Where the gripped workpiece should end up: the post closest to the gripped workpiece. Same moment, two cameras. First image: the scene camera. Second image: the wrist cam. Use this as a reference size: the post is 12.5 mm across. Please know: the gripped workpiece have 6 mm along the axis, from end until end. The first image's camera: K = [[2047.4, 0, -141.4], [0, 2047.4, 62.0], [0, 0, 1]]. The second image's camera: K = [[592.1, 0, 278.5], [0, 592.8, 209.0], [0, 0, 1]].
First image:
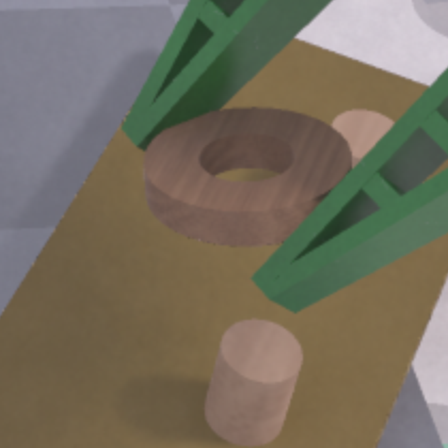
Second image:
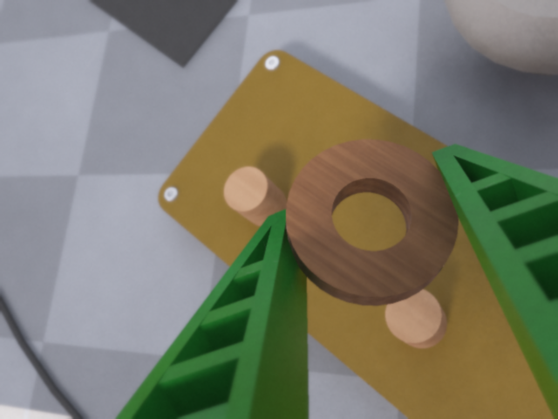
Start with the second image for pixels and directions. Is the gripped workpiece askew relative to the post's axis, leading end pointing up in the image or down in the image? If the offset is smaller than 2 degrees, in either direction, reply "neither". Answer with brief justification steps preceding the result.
Leading end at (368, 226)
10 mm back along its center line: (374, 202)
If it were straight, that would be at (355, 210)
The difference has a component of 6.6 px up in the image
At about 6.04 px/mm, that's 6.6 / 6.04 = 1.1 mm
Its rear end leans asin(1.1 / 10) = 6° that way, so its leading end points down in the image
Answer: Down

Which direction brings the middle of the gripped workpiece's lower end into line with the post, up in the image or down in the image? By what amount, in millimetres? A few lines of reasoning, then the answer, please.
Leading end at (368, 226), post at (412, 314)
Gap along the axis ≈ 39.0 mm
Pushed straight on, it lands at (401, 270)
Its miss has a component of 45.1 px up in the image
Scale that way ≈ 4.36 px/mm
Offset = 45.1 / 4.36 = 10.3 mm
Answer: Down, 10.3 mm

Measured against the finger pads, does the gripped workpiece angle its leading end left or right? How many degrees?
Left, 18 degrees

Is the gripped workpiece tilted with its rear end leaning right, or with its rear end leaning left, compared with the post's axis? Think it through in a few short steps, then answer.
Leading end at (368, 226)
10 mm back along its center line: (374, 202)
If it were straight, that would be at (355, 210)
The difference has a component of 18.6 px right
At about 6.3 px/mm, that's 18.6 / 6.3 = 3.0 mm
Its rear end leans asin(3.0 / 10) = 17° that way, so its leading end points left
Answer: Right
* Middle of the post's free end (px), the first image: (261, 350)
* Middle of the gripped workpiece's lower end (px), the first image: (248, 192)
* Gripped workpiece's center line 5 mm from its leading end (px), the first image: (246, 161)
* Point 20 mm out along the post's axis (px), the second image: (399, 301)
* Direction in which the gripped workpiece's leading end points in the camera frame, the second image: [0.04, 0.41, 0.91]
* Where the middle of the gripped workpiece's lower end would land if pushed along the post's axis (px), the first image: (202, 370)

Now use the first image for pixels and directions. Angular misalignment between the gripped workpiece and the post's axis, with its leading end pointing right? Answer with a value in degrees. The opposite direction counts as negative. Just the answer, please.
14

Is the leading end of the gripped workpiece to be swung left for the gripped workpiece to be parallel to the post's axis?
Yes
